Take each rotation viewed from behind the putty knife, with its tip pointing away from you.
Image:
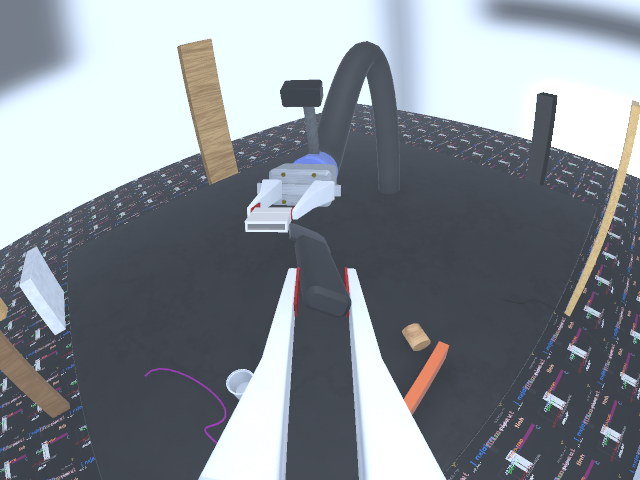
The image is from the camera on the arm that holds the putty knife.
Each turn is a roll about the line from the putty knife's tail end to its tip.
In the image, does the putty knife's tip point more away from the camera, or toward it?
Away
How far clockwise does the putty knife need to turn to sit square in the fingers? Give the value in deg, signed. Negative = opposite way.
-24
